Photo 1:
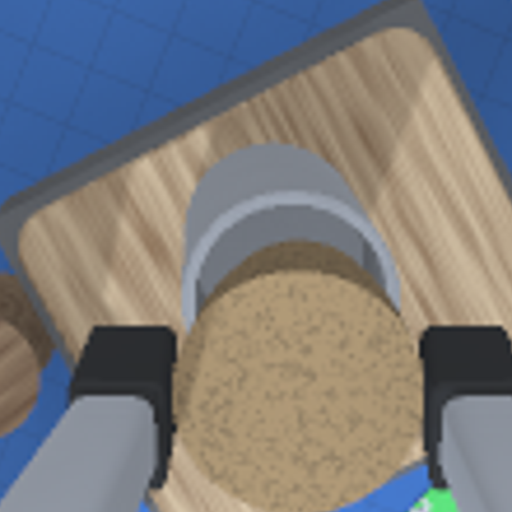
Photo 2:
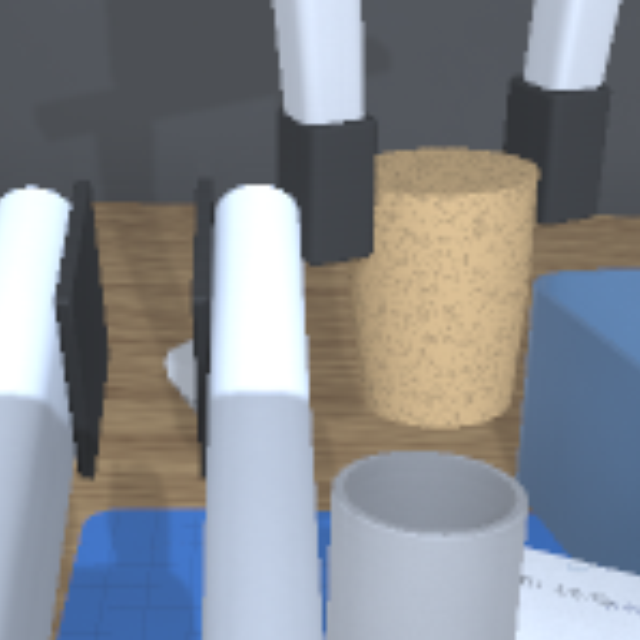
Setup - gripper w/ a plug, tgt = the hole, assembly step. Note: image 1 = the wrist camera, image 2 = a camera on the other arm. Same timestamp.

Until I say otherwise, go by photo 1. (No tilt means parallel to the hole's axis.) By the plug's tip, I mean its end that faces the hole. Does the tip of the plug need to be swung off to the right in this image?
No.
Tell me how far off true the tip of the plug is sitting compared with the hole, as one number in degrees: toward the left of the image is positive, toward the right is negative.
-3.5°
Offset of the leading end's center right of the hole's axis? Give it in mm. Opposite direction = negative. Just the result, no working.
+0.1
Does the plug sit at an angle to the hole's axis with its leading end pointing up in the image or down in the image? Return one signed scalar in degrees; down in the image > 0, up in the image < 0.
-0.4
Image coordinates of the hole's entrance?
(291, 299)
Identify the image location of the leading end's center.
(298, 324)
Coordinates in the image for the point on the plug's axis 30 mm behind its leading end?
(298, 385)
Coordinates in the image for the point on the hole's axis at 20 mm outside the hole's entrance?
(300, 332)
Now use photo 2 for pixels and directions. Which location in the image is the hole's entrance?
(429, 490)
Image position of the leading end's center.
(436, 396)
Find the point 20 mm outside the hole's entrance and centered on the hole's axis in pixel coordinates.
(437, 367)
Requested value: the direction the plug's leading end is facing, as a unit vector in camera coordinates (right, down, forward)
[0.05, 0.94, 0.35]
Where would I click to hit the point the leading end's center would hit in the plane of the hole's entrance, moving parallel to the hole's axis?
(429, 490)
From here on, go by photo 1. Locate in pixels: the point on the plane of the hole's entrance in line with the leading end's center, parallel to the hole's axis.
(292, 300)
